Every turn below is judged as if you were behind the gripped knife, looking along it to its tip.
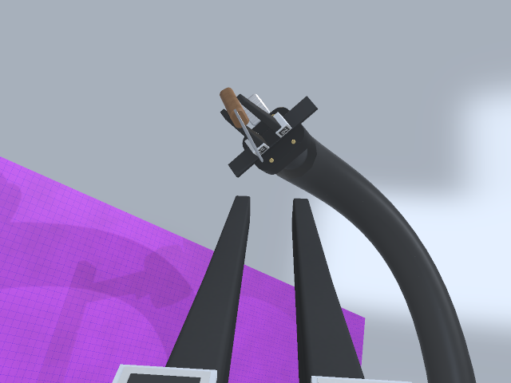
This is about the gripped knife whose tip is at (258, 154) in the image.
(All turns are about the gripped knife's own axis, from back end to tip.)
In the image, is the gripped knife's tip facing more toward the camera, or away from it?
Toward

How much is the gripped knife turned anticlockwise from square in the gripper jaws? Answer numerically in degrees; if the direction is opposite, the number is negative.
14

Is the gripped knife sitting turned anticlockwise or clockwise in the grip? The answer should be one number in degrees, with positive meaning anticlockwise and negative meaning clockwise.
14
